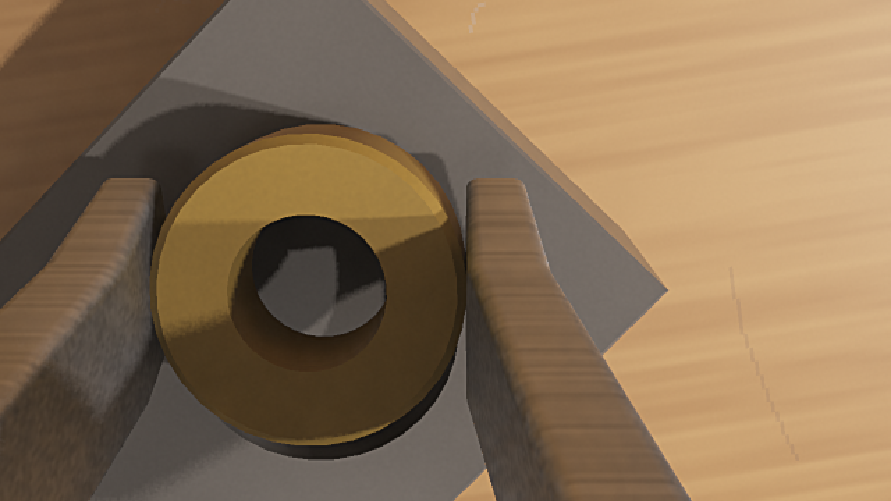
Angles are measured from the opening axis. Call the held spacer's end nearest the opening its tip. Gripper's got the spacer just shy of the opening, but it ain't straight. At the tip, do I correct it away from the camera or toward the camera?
Toward

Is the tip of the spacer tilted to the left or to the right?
The tip is tilted to the right.

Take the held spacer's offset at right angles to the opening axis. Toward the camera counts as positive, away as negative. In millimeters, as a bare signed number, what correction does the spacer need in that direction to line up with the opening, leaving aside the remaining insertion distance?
-10

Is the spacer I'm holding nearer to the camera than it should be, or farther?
It's nearer than it should be.
